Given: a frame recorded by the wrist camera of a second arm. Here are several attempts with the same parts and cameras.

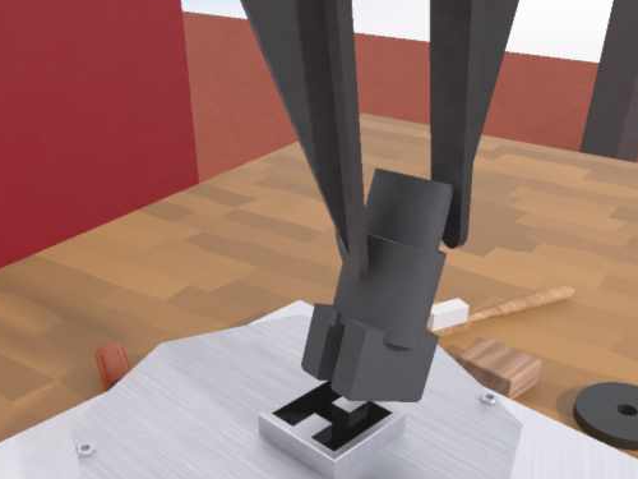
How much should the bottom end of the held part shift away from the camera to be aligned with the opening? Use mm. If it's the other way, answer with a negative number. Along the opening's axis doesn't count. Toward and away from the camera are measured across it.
+1.4

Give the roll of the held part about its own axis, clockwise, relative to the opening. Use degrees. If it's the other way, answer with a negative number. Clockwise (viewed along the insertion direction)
+15

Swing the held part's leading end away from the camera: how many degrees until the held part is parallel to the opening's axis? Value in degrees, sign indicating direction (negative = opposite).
+19
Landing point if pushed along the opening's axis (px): (357, 416)

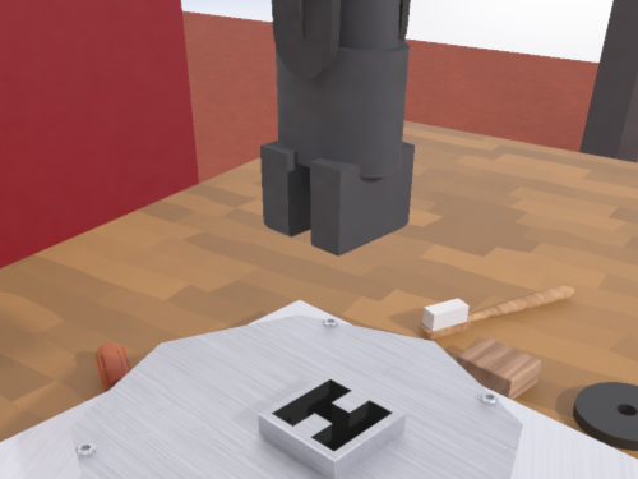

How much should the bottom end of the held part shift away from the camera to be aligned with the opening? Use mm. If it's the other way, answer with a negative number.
0.0

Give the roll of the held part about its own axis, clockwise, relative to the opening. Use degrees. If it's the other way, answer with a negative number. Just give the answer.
0

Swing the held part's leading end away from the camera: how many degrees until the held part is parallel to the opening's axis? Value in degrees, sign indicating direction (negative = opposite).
0
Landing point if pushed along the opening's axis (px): (332, 413)

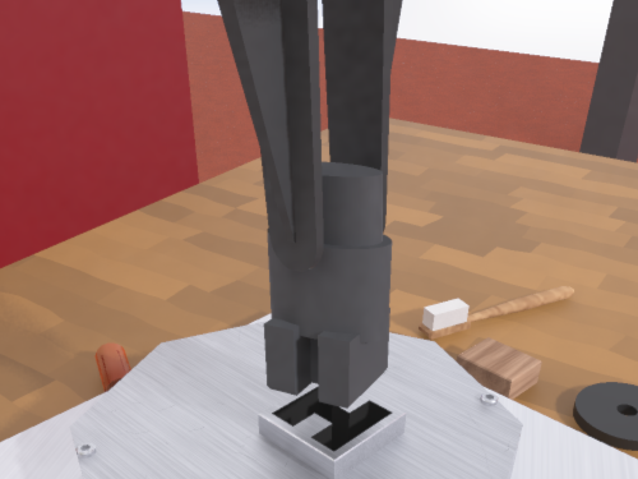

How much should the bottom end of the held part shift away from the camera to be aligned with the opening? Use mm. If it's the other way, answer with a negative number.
+1.6

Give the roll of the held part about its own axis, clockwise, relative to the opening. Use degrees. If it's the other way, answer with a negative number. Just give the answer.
-16

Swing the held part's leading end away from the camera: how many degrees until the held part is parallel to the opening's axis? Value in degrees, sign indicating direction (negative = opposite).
+6
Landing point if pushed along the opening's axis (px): (327, 415)

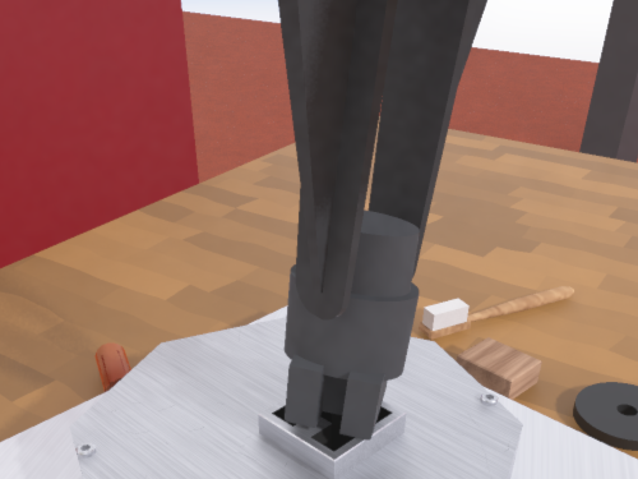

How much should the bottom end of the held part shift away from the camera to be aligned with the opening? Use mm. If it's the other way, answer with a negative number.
-1.5

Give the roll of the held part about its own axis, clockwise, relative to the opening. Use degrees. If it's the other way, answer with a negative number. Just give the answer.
-31

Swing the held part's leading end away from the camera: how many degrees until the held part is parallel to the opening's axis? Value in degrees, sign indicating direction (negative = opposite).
-1
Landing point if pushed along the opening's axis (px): (336, 410)
